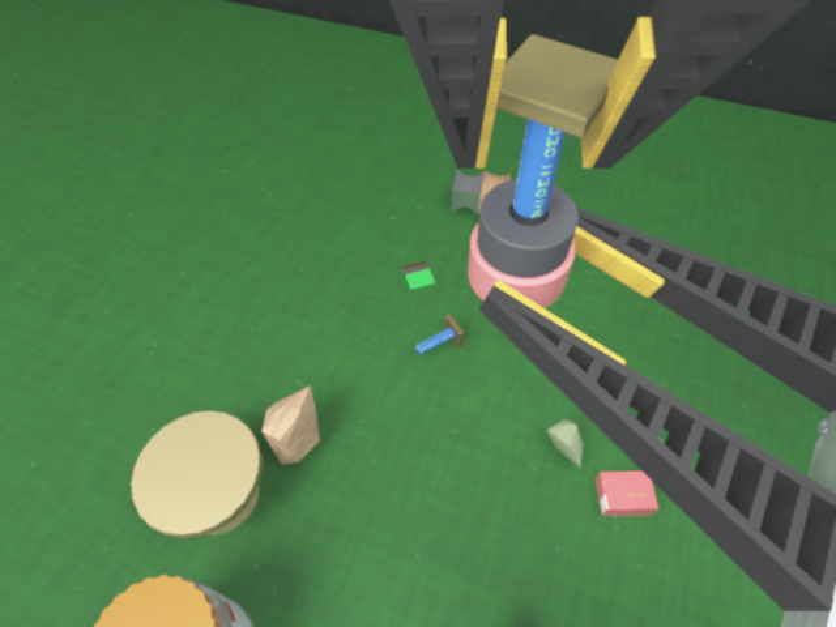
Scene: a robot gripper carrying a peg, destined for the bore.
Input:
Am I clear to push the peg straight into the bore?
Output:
Yes. It's lined up and straight, so push it straight in.
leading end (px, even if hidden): [530, 207]
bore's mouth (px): [529, 211]
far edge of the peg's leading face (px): [532, 197]
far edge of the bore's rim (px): [532, 197]
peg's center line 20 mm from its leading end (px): [544, 136]
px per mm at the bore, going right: 4.4
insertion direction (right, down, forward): [0.02, 0.57, 0.82]
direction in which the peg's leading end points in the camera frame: [0.02, 0.57, 0.82]
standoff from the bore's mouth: 1.3 mm
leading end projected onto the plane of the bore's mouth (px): [529, 211]
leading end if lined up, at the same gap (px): [530, 207]
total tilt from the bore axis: 0 deg
